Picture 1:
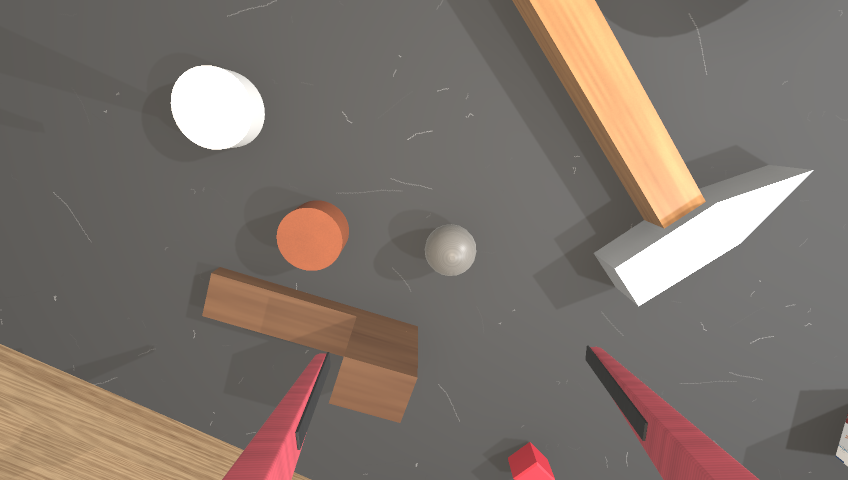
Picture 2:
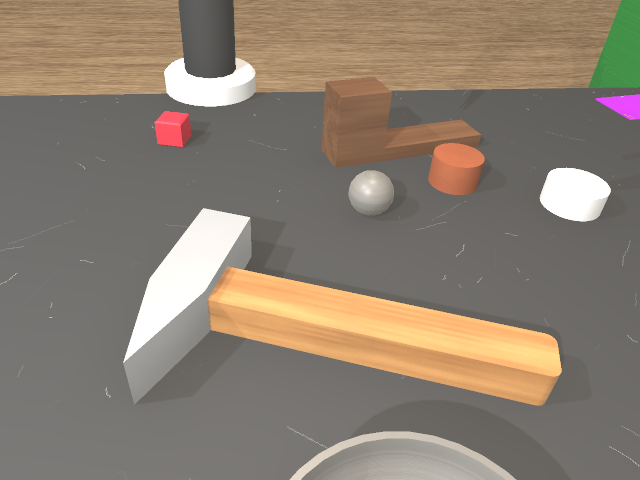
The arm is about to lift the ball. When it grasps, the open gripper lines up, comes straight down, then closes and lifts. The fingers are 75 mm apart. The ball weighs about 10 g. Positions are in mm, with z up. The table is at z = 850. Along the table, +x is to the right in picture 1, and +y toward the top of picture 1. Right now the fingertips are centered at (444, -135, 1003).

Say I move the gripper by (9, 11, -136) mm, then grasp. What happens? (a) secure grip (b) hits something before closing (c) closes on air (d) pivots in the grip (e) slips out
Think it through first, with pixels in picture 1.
Open fingertips: (391, 218) and (515, 215)
Their height above the table: 16 mm
Way in: clear.
Between the pads: nothing. They close 3 mm to the side of it.
Answer: c

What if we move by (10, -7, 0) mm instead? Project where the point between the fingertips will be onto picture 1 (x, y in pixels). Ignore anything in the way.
(490, 375)

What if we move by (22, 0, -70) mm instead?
(492, 272)

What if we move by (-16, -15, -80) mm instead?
(409, 294)

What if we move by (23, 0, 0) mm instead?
(536, 355)
